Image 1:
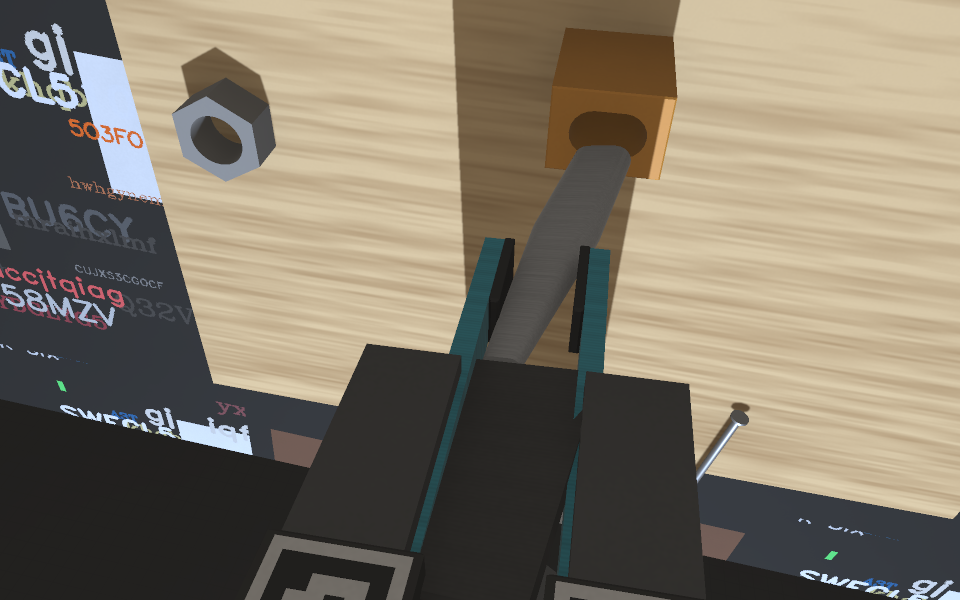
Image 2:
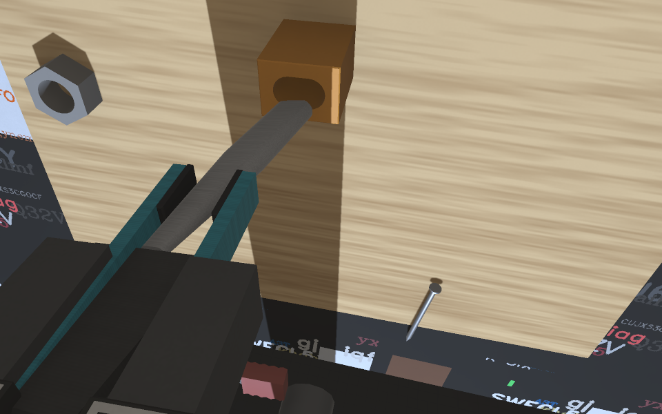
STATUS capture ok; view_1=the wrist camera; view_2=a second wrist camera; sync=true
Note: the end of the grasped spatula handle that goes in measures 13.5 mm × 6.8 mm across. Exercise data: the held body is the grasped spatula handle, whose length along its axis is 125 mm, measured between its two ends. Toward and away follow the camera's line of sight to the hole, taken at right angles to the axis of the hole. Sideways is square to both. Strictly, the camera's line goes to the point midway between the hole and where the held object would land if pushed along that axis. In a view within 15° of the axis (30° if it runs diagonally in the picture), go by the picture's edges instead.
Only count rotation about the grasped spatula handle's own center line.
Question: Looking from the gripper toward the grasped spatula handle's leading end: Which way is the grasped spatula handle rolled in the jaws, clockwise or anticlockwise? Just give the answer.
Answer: Anticlockwise
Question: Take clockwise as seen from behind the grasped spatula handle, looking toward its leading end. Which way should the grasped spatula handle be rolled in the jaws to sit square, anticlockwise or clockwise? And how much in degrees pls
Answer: Clockwise, 8°
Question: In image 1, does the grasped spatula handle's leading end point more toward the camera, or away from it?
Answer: Away
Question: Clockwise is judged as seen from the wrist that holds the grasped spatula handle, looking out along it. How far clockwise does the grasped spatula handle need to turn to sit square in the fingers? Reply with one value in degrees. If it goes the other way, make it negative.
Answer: +8
